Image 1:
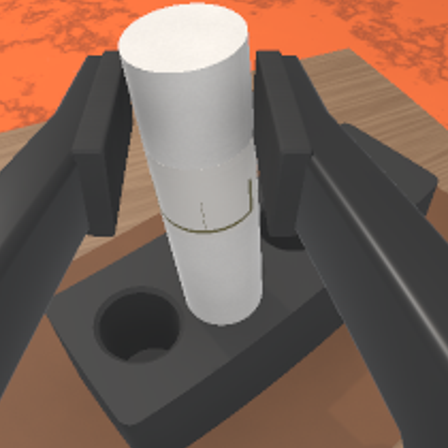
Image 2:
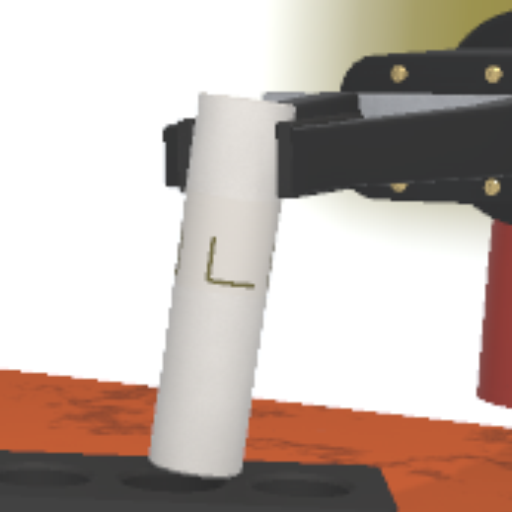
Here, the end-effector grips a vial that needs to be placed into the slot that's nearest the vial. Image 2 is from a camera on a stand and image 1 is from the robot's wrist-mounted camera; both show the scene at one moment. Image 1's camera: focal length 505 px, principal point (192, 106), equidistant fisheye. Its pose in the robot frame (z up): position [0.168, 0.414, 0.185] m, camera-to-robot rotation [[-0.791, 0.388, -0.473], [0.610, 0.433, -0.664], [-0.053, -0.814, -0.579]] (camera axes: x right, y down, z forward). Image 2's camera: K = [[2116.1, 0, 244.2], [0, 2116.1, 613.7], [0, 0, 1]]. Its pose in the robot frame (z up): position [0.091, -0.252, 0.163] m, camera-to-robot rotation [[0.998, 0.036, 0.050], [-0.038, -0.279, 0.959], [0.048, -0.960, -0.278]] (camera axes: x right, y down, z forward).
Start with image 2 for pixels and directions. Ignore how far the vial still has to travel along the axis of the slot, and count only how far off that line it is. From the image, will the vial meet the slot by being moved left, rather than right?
Yes

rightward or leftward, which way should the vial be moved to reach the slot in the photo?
leftward

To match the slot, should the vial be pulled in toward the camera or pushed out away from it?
Pulled in

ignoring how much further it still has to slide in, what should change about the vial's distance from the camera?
make it closer

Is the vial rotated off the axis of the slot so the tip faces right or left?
left

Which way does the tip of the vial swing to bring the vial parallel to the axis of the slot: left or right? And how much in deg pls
6° right
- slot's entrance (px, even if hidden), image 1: (222, 269)
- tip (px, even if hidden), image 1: (223, 292)
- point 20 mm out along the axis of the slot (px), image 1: (221, 235)
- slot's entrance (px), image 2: (171, 479)
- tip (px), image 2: (194, 467)
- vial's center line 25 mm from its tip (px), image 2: (207, 381)
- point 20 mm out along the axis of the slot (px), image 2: (173, 409)
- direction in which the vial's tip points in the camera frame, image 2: [-0.15, 0.95, 0.26]
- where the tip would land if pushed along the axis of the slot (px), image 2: (194, 473)
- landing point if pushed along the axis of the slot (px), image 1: (223, 295)

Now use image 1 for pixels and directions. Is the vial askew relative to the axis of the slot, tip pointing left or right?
right

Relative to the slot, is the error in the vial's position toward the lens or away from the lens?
Toward the lens

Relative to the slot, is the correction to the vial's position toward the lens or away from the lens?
Away from the lens
